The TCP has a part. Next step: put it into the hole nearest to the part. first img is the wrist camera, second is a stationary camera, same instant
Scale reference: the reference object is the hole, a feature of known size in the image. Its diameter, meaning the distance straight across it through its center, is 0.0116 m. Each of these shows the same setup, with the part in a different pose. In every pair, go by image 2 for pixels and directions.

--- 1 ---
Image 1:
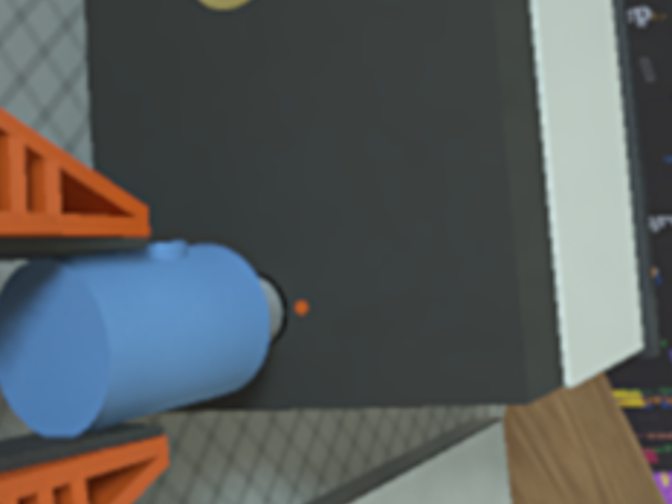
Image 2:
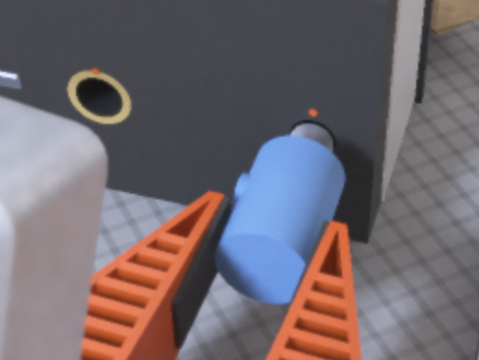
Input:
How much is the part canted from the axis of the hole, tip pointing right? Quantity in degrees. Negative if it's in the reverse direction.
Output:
0

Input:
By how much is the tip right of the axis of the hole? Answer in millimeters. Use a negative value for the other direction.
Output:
+0.1

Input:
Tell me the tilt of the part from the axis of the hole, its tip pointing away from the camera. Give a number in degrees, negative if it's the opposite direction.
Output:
0

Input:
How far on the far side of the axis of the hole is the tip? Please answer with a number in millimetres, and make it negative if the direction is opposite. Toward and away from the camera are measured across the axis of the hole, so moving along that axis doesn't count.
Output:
+0.2

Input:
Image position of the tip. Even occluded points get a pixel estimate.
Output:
(312, 139)

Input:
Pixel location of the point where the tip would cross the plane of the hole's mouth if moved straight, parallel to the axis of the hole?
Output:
(312, 139)

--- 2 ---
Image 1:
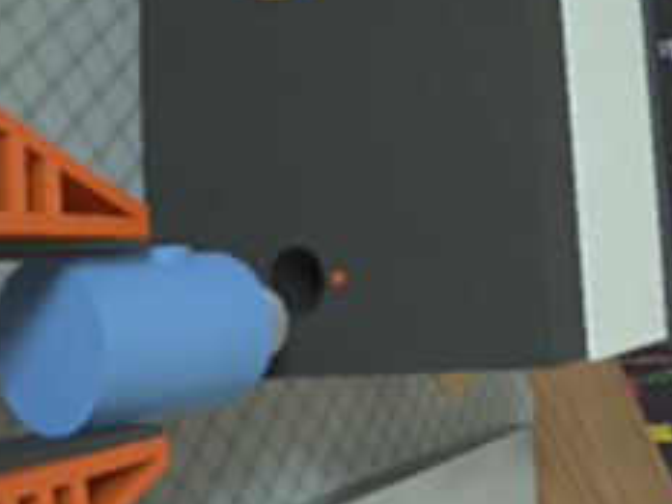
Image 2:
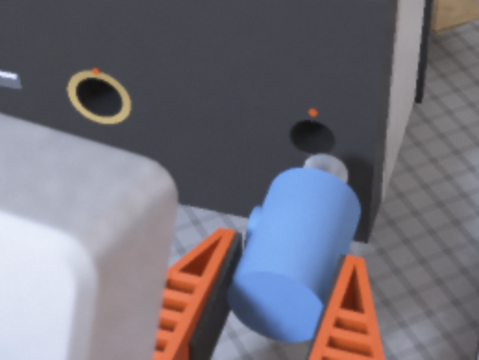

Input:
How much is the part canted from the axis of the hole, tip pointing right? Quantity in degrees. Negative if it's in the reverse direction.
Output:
0

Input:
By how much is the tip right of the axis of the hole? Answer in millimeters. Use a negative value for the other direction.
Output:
+6.1

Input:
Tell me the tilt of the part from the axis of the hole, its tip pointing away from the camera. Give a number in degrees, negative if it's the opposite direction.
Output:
0

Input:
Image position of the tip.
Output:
(326, 170)

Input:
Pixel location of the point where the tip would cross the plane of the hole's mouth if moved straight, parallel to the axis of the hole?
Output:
(336, 144)

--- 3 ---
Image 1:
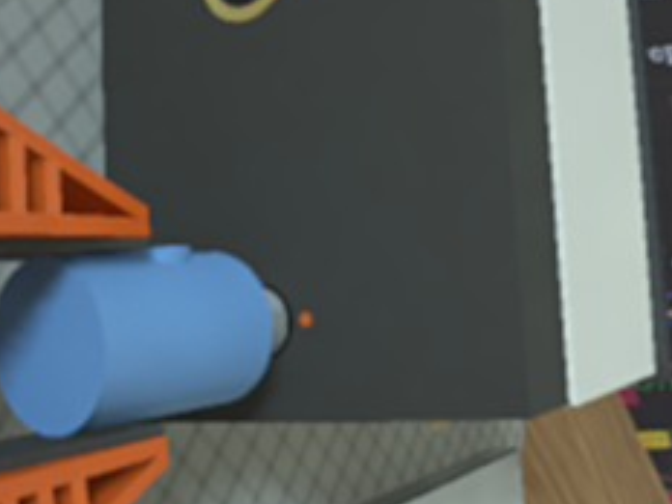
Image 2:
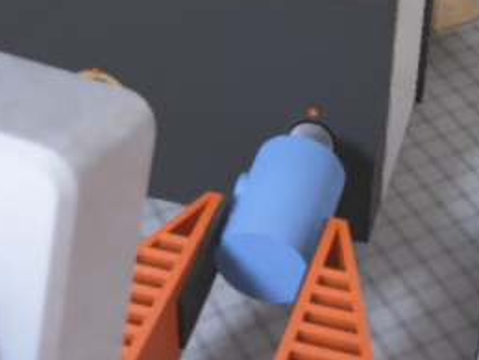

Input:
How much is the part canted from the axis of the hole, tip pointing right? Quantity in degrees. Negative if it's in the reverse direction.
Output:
0

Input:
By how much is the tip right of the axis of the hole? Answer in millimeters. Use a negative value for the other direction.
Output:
0.0

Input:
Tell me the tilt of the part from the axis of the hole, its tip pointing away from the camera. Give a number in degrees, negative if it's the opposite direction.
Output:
0

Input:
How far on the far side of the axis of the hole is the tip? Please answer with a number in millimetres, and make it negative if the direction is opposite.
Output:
0.0

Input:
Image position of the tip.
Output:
(312, 139)

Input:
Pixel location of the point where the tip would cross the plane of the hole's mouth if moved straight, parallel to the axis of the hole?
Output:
(312, 138)

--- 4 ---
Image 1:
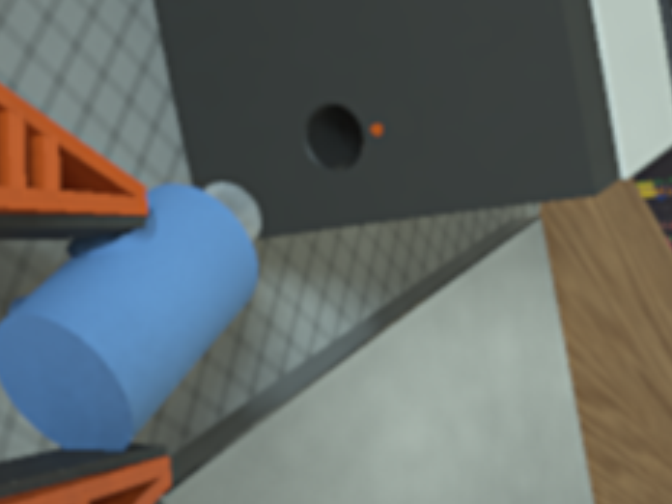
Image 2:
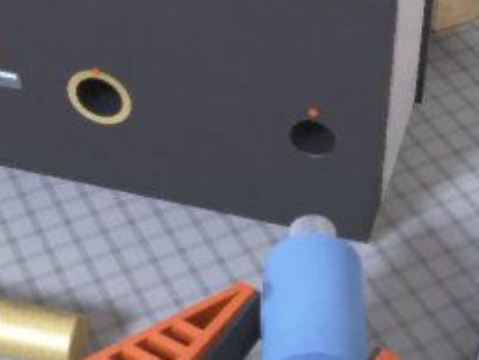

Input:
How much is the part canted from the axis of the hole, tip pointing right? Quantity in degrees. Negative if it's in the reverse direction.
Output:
-15

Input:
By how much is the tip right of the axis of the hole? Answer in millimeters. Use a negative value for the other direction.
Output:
+7.9

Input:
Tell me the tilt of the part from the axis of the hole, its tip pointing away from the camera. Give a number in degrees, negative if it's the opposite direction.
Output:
+4

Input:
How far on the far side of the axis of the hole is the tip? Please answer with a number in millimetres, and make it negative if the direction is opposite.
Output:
+3.6

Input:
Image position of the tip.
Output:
(312, 230)

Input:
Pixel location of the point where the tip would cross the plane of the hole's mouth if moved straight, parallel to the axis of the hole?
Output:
(337, 159)
